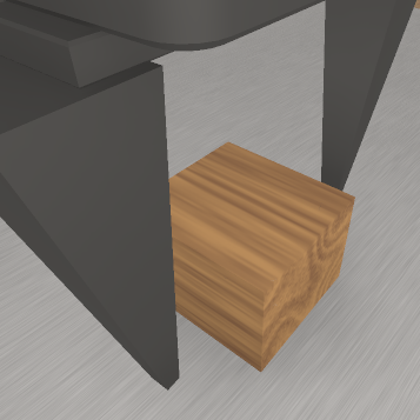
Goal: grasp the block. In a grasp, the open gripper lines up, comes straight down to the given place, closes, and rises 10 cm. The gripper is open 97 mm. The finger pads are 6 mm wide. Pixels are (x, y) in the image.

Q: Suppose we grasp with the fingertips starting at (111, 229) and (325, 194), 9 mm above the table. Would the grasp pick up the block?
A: No
